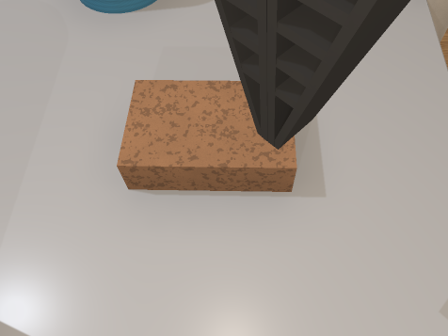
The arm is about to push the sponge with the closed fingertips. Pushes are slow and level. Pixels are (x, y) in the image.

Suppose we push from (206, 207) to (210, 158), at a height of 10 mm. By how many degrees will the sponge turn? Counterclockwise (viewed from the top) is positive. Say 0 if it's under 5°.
0
